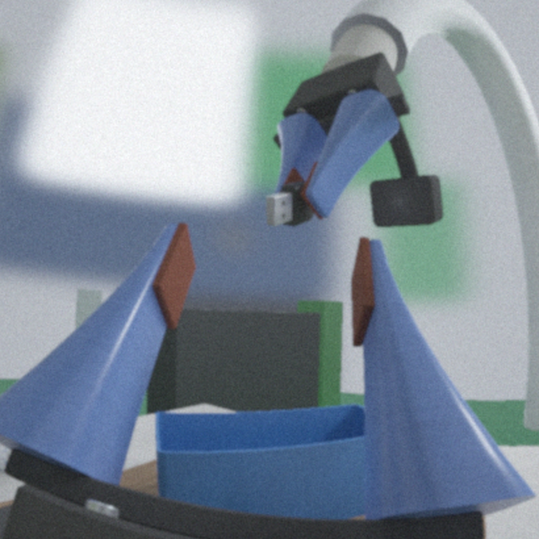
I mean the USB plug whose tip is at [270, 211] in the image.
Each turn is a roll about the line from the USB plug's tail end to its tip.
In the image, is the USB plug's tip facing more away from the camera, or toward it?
toward
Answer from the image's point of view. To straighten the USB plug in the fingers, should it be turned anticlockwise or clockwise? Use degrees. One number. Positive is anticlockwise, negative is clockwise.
16.0
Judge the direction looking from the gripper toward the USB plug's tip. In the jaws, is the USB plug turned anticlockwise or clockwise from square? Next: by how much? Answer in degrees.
anticlockwise, 16.0°
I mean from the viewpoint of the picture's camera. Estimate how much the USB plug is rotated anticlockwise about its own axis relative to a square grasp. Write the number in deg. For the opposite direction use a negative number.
-16.0
